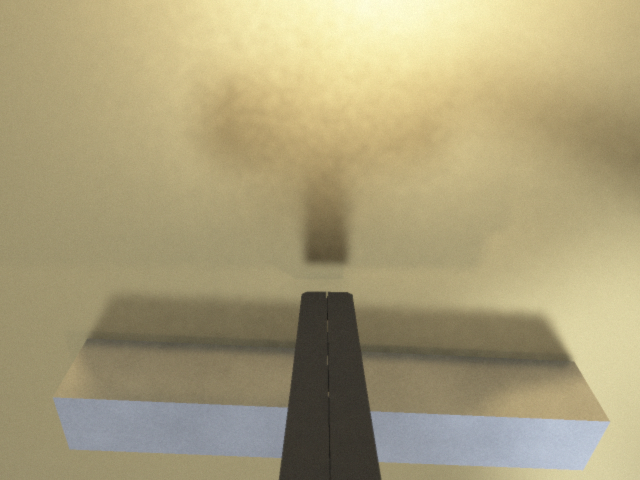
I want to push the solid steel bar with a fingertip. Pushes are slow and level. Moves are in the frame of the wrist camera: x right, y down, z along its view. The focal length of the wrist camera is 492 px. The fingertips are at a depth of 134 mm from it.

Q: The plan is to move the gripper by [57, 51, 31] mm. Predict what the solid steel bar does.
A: It slides, and turns clockwise by about 20° (seen from above).

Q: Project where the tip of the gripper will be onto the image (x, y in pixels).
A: [496, 439]

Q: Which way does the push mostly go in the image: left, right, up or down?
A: right
